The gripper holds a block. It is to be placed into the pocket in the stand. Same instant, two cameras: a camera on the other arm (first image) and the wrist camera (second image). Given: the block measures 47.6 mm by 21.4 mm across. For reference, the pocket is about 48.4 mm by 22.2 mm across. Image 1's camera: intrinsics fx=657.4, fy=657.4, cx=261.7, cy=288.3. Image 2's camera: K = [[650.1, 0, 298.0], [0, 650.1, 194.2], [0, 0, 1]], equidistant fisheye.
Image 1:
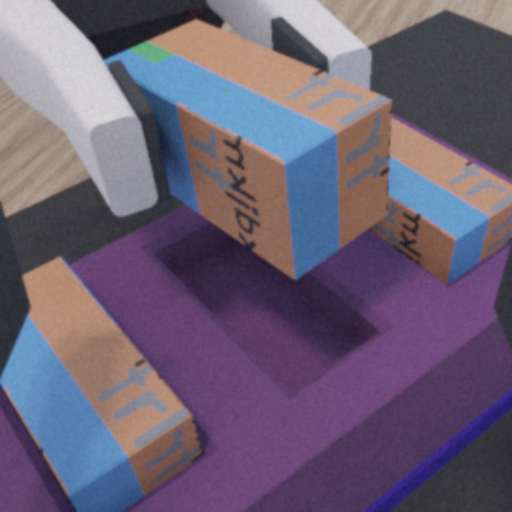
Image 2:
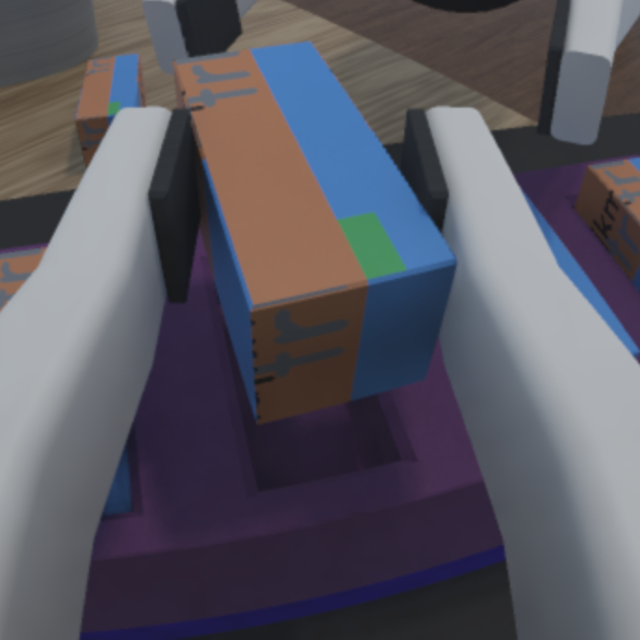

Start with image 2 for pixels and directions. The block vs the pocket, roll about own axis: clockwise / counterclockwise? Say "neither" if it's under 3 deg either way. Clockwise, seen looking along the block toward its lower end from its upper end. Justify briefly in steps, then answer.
Across its lower end, its midline runs from (213, 280) to (357, 250)
Matched to the pocket, that would run from (212, 276) to (359, 254)
So it's rolled about 4° counterclockwise
So: Counterclockwise
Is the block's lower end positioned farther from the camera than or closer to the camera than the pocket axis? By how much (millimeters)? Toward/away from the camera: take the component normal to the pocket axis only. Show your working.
Image 2: lower end at (287, 265), pocket at (294, 348)
Image 1: lower end at (249, 190), pocket at (258, 283)
Let g be the gap along the axis, d the offset away from image 2's camera, and s the offset to the right in image 2
s ≈ -1.0 mm
In image 2 it looks 11.8 mm out along the axis: 0.62 g + 0.79 d + 0.01 s = 11.8
In image 1 it looks 17.3 mm out along the axis: 0.69 g - 0.68 d - 0.26 s = 17.3
Solving: g = 22.2 mm, d = -2.5 mm
So: 2.5 mm closer
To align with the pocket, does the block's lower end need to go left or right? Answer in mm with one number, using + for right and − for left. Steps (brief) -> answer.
Lower end at (287, 265), pocket at (294, 348)
Gap along the axis ≈ 22.2 mm
Pushed straight in, it lands at (288, 359)
Its miss has a component of 5.9 px left
Scale that way ≈ 5.96 px/mm
Offset = 5.9 / 5.96 = 1.0 mm
So: 1.0
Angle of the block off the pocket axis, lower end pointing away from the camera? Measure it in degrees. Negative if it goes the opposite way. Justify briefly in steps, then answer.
Lower end at (287, 265)
20 mm back along its center line: (288, 153)
If it were straight, that would be at (285, 149)
The difference has a component of 4.2 px closer to the camera
At about 4.65 px/mm, that's 4.2 / 4.65 = 0.9 mm
Its upper end leans asin(0.9 / 20) = 3° that way, so its lower end points farther from the camera
So: 3
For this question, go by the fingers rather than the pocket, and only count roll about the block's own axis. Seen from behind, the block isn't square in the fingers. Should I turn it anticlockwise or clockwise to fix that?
clockwise
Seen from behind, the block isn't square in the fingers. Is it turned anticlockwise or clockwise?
anticlockwise
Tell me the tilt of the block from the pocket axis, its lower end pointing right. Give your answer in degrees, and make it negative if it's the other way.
-1
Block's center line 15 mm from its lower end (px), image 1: (238, 117)
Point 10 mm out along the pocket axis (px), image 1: (254, 248)
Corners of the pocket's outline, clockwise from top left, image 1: (151, 247), (233, 204), (381, 325), (290, 387)
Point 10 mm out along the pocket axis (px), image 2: (294, 309)
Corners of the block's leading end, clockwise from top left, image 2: (184, 176), (307, 154), (424, 381), (257, 426)
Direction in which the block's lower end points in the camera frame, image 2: [-0.02, 0.75, 0.66]
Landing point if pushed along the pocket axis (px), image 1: (257, 274)
